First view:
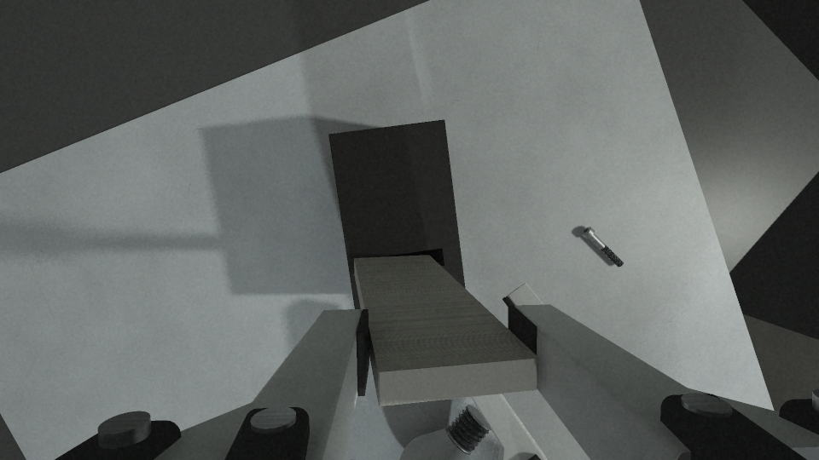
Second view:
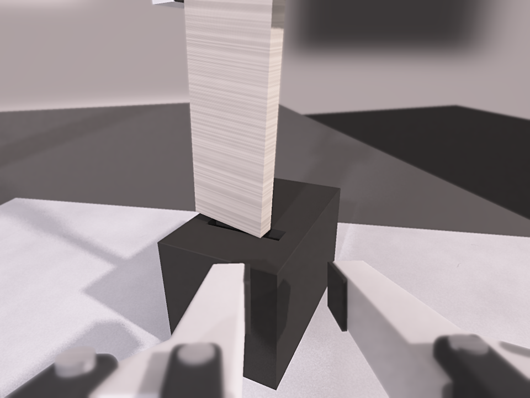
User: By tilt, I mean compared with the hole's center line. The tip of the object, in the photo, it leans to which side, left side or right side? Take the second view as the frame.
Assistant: left

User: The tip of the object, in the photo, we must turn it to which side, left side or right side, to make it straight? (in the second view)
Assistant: right

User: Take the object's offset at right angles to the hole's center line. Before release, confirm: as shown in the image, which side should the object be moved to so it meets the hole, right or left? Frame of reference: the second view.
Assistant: Right

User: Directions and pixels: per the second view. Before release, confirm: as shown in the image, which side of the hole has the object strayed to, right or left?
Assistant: Left

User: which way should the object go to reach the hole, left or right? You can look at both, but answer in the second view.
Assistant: right

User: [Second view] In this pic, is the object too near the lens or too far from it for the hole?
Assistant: Too far

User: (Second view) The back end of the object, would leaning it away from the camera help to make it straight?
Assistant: Yes

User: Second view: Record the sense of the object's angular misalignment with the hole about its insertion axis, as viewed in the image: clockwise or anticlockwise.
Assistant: clockwise
